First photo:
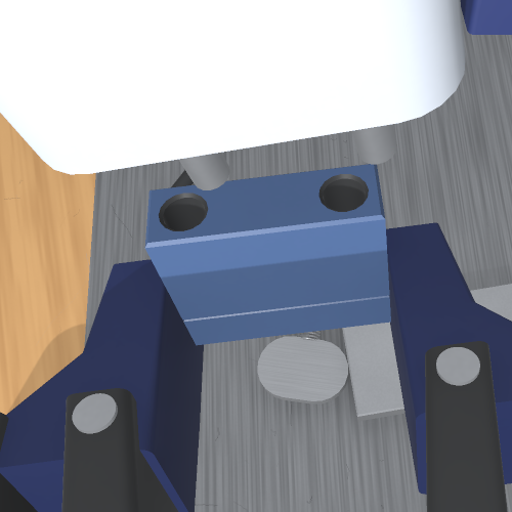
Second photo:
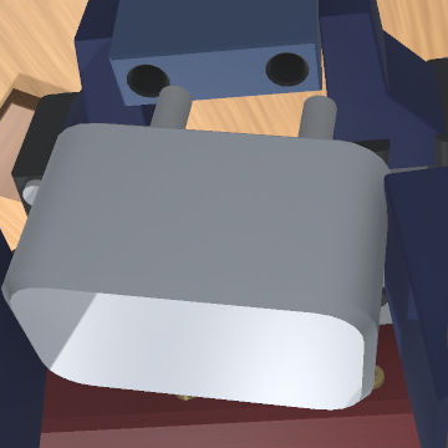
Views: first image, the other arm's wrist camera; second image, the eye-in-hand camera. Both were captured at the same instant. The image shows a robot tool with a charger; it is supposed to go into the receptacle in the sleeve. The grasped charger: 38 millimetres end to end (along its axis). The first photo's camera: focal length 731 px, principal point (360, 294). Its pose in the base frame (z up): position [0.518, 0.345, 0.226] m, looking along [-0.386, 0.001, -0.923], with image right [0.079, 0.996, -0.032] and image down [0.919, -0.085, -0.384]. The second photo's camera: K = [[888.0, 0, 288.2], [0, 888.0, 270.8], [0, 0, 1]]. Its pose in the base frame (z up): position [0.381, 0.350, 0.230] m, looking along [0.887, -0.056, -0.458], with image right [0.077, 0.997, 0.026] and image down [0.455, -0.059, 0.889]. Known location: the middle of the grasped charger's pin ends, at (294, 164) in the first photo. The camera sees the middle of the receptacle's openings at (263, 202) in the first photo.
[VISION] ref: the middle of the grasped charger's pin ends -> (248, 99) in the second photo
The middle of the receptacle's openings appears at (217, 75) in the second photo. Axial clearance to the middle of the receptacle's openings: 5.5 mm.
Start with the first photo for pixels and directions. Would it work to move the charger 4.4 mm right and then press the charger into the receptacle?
Not yet. That move goes the wrong way. Tilt the charger's back end 8 degrees right, pivoting on its tip. Roll it 4 degrees counterclockwise, as seen from its back end. Shift the charger 4.4 mm left. Then guide it straight in.

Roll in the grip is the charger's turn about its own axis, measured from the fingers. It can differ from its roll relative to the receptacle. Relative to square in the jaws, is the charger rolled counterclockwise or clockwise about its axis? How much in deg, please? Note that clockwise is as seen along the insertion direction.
2 degrees clockwise

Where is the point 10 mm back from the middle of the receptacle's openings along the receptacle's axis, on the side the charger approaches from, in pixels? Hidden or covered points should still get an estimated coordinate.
(246, 141)

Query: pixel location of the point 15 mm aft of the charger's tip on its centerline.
(251, 63)

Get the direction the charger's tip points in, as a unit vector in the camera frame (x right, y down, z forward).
[0.19, 0.48, 0.86]

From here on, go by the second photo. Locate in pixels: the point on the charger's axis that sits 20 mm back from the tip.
(221, 221)

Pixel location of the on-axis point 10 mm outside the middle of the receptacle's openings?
(212, 127)

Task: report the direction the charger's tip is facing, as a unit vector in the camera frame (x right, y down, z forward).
[0.13, -0.82, 0.55]

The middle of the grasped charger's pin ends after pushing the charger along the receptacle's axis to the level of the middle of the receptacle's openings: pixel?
(249, 72)

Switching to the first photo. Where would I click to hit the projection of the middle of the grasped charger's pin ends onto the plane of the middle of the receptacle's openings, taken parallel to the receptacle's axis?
(300, 196)

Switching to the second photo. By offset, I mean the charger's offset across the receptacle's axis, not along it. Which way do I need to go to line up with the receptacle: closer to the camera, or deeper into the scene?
Deeper into the scene.
